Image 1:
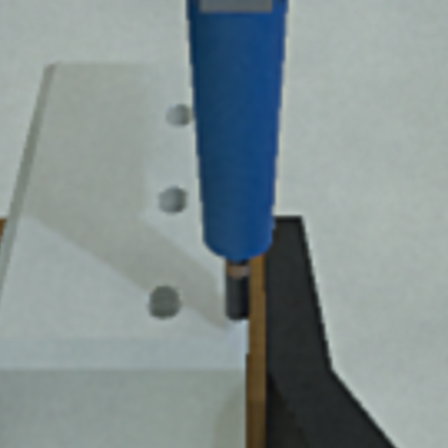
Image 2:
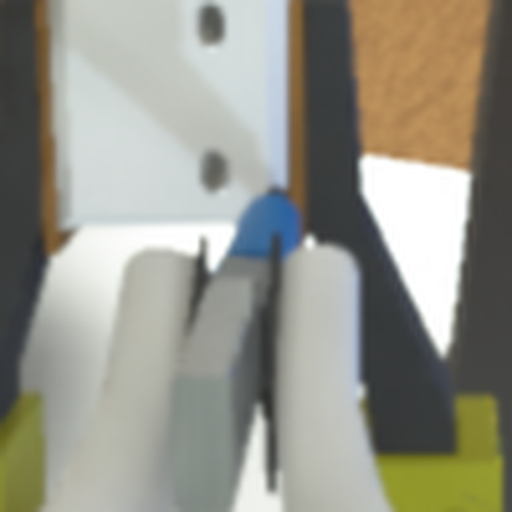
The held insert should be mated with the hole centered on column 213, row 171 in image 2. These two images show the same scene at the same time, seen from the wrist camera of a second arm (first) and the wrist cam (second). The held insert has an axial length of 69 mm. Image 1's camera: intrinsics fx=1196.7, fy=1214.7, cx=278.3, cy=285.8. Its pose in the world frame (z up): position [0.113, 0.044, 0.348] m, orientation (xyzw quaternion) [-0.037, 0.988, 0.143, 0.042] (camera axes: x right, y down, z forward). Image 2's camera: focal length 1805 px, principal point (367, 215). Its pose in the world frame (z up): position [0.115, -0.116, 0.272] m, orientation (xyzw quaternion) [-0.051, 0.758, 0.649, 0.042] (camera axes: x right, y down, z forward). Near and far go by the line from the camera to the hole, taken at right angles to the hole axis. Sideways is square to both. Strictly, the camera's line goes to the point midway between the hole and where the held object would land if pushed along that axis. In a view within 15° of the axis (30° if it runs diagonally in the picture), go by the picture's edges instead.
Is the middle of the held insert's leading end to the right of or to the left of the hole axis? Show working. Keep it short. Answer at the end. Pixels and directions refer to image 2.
Tip at (276, 202), hole at (213, 171)
Gap along the axis ≈ 2.0 mm
Pushed straight in, it lands at (278, 198)
Its miss has a component of 69.9 px to the right
Scale that way ≈ 9.11 px/mm
Offset = 69.9 / 9.11 = 7.7 mm
=> Right
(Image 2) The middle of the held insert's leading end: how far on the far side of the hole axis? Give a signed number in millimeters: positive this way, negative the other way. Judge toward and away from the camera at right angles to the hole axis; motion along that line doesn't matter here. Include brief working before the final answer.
Image 2: tip at (276, 202), hole at (213, 171)
Image 1: tip at (237, 307), hole at (164, 301)
Let g be the gap along the axis, d the offset away from image 2's camera, and s the offset to the right in image 2
s ≈ 7.7 mm
In image 2 it looks 0.2 mm out along the axis: 0.27 g + 0.96 d - 0.07 s = 0.2
In image 1 it looks -0.9 mm out along the axis: 0.75 g - 0.59 d - 0.29 s = -0.9
Solving: g = 2.0 mm, d = 0.2 mm
=> 0.2
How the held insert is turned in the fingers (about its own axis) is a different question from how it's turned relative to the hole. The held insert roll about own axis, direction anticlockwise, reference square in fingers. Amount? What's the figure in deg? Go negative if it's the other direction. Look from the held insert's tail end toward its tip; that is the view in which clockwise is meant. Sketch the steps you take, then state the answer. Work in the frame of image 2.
Across its tip, its midline runs from (265, 202) to (288, 202)
Square in the fingers, that would run from (265, 202) to (288, 202)
So it's rolled about 0°
=> 0
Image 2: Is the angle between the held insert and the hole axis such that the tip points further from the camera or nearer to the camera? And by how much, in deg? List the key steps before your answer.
Tip at (276, 202)
50 mm back along its center line: (229, 359)
If it were straight, that would be at (229, 359)
The difference has a component of 0.0 px nearer to the camera
At about 11.41 px/mm, that's 0.0 / 11.41 = 0.0 mm
Its tail end leans asin(0.0 / 50) = 0° that way
=> 0°
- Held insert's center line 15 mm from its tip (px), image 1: (237, 174)
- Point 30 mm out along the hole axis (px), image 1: (149, 17)
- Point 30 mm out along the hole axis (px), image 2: (177, 248)
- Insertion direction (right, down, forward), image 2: [0.03, -0.26, 0.96]
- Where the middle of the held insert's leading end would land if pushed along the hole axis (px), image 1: (237, 323)
